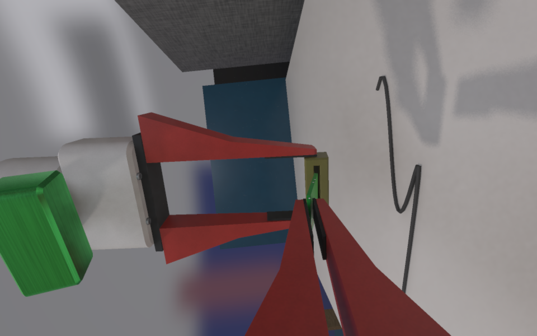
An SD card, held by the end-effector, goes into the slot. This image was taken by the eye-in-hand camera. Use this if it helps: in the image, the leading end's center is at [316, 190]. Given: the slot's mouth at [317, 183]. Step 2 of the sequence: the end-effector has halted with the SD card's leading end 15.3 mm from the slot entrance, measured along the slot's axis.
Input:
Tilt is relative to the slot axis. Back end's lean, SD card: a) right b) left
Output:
b
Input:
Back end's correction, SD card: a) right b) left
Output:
a
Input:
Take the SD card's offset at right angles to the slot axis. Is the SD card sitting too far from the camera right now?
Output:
No
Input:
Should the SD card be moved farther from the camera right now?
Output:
Yes
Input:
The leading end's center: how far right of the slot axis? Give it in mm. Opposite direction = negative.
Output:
-1.5
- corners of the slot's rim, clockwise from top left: [313, 166], [319, 165], [320, 200], [314, 200]
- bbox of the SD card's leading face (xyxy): [314, 173, 317, 207]
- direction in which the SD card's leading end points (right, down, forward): [0.29, -0.34, 0.89]
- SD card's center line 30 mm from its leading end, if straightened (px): [319, 213]
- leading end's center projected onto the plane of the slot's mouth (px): [314, 181]
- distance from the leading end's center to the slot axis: 2.3 mm
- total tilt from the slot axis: 11°
